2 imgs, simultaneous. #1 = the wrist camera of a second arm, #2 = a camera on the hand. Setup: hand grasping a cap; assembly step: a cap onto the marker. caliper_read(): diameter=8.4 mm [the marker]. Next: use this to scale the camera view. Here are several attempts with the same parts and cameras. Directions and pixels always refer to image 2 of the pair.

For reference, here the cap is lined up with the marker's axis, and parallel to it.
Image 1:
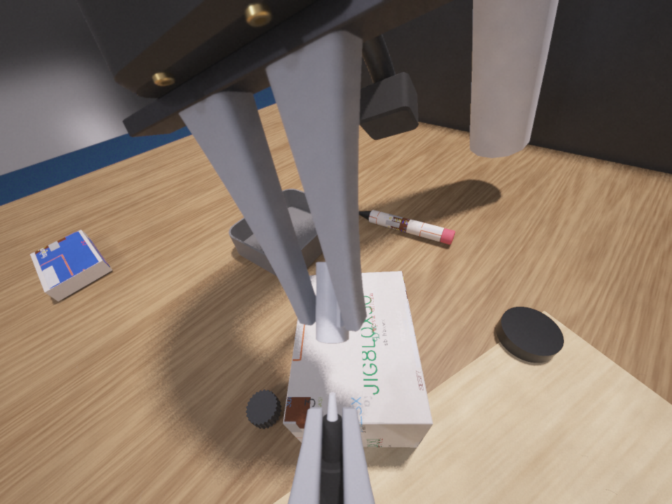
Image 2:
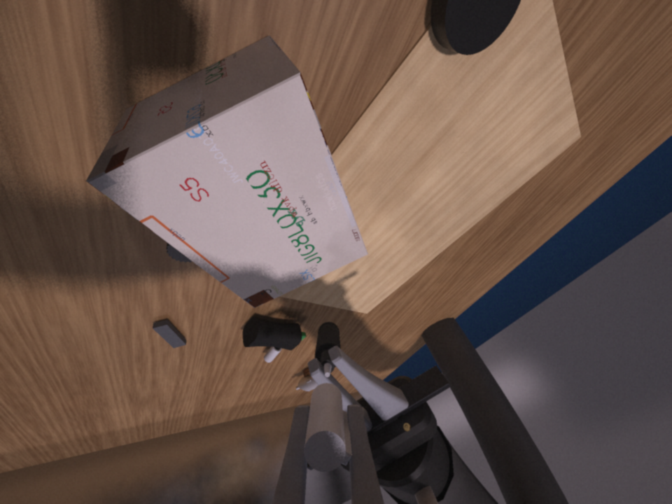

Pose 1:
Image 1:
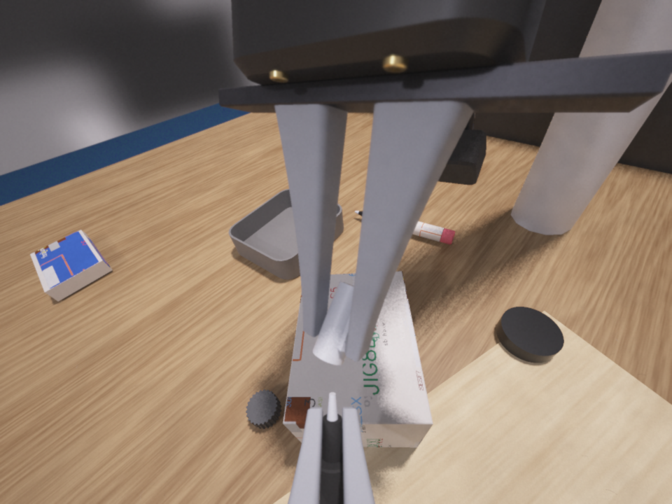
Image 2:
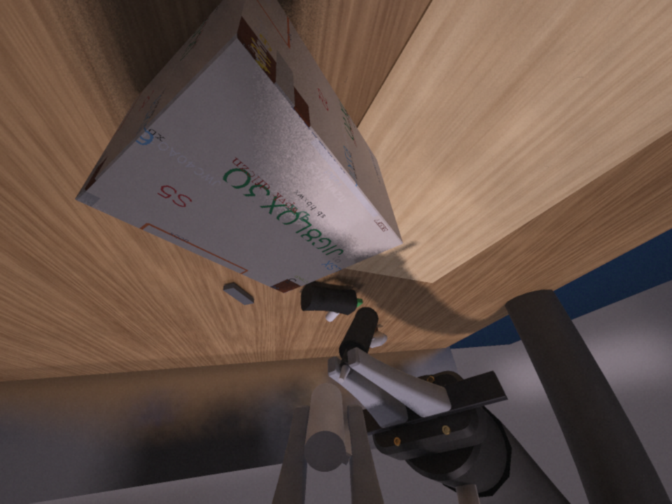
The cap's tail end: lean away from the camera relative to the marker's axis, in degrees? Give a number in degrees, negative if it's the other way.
-17
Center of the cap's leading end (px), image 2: (326, 397)
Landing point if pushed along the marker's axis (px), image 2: (335, 377)
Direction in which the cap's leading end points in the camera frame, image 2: [-0.02, -0.01, 1.00]
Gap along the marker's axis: 13.2 mm

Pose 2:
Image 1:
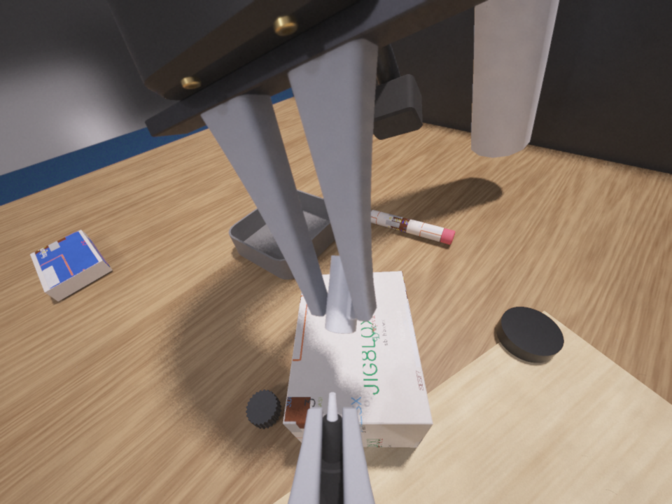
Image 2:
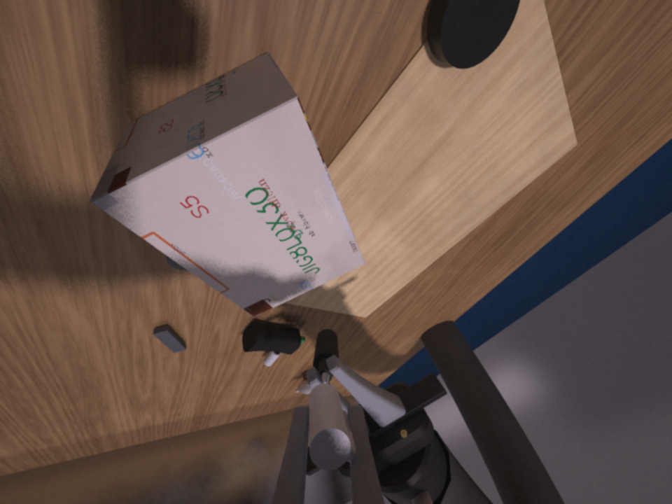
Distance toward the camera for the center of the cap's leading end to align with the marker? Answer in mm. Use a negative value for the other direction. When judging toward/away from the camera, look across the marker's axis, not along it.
-6.2
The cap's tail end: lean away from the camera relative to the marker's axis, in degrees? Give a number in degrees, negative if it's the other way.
-2
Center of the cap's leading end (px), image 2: (324, 398)
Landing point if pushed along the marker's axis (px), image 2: (325, 372)
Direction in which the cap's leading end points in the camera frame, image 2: [-0.11, 0.01, 0.99]
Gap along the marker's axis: 23.6 mm
